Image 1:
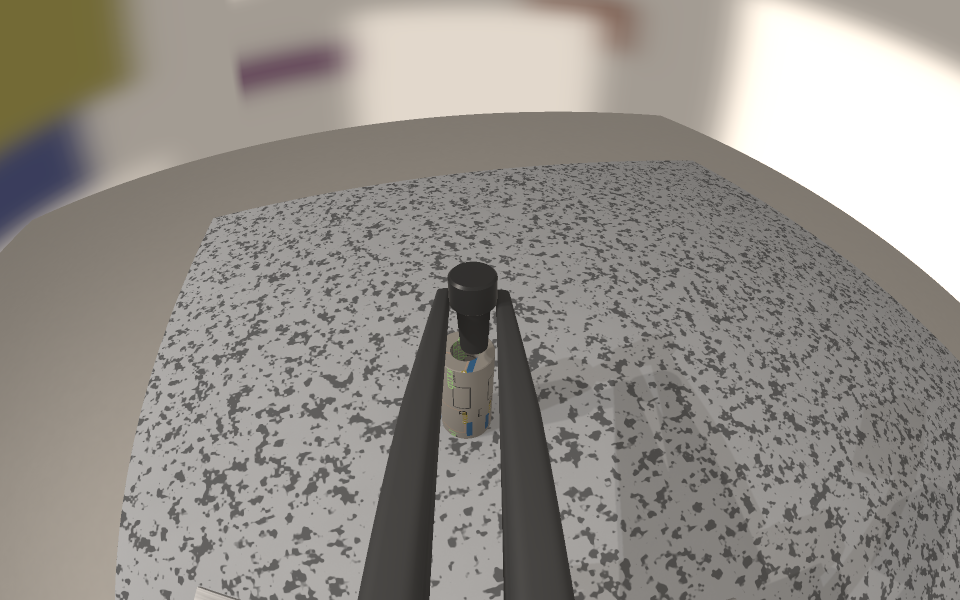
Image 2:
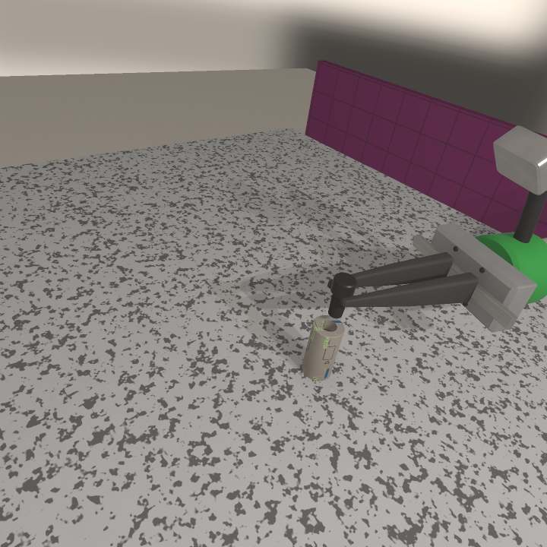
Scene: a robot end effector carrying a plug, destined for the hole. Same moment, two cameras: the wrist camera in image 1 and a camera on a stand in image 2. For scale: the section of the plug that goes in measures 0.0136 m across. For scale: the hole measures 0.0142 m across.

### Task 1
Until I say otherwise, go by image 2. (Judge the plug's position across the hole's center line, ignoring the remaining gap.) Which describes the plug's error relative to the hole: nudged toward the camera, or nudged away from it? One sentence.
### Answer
It's nudged away from the camera.
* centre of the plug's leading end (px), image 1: [474, 344]
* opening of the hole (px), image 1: [465, 350]
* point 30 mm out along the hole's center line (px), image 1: [465, 298]
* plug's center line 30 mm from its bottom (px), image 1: [472, 289]
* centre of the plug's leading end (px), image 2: [335, 313]
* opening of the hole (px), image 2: [328, 325]
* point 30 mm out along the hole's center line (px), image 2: [336, 298]
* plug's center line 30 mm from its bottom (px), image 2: [343, 286]
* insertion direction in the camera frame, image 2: [-0.13, 0.80, 0.58]
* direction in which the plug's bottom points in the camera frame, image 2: [-0.14, 0.79, 0.60]
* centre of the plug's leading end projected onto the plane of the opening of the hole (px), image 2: [332, 321]
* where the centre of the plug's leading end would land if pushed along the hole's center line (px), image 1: [474, 359]
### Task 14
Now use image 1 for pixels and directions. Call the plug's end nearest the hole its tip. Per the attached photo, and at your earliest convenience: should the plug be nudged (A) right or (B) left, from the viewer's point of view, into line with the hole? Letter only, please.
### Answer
B
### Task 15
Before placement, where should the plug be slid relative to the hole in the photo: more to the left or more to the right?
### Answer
It should be slid more to the left.
